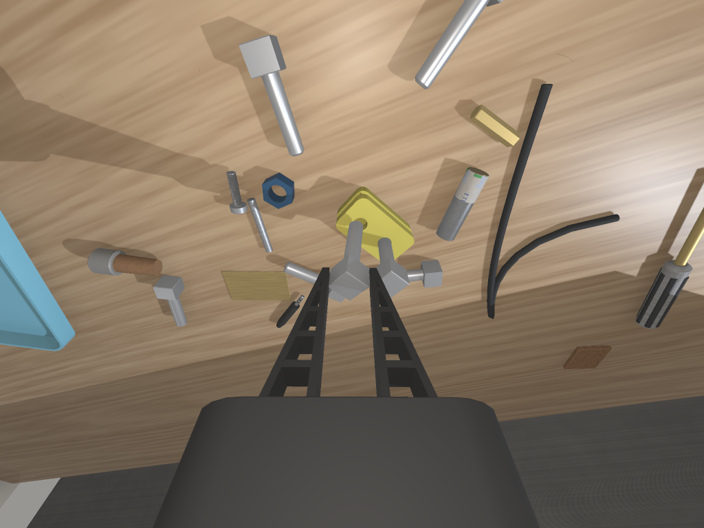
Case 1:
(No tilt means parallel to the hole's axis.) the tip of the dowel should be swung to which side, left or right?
left
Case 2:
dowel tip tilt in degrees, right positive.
5
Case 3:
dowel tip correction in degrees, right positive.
-5
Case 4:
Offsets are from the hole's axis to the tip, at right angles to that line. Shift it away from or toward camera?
Away
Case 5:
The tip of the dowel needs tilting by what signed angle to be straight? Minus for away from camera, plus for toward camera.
-4°
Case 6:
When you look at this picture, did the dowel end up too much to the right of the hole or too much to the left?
left
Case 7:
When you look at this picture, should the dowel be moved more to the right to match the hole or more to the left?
right
